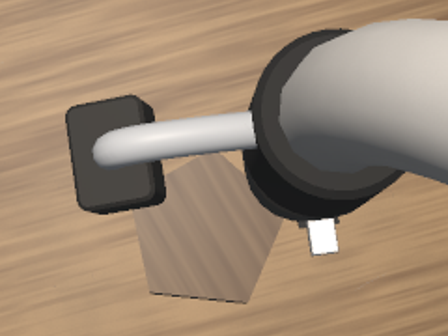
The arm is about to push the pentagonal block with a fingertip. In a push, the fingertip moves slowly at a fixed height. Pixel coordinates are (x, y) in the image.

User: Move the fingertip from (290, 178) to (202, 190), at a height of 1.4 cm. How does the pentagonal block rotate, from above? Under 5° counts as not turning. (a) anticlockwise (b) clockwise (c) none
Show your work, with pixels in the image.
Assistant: In the image, it goes mostly left.
The center of mass is at (204, 231).
The push's line passes above the center of mass.
Pushing left, above the center of mass, turns it counterclockwise.
Answer: a
